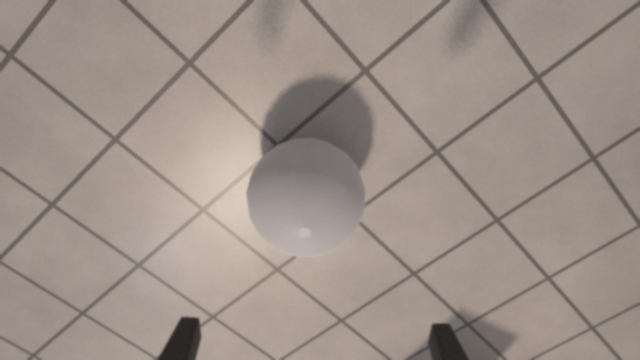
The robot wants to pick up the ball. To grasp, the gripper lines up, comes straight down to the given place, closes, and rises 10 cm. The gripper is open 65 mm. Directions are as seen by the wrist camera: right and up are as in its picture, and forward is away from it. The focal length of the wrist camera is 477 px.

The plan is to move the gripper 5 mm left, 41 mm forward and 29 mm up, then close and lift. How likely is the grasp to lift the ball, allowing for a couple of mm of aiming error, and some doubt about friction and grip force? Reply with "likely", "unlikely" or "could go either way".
unlikely

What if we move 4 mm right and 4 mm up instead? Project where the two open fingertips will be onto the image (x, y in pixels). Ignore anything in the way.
[214, 314] and [442, 320]

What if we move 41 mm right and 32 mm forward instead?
[340, 298] and [524, 303]

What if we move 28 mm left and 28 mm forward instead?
[138, 301] and [328, 306]
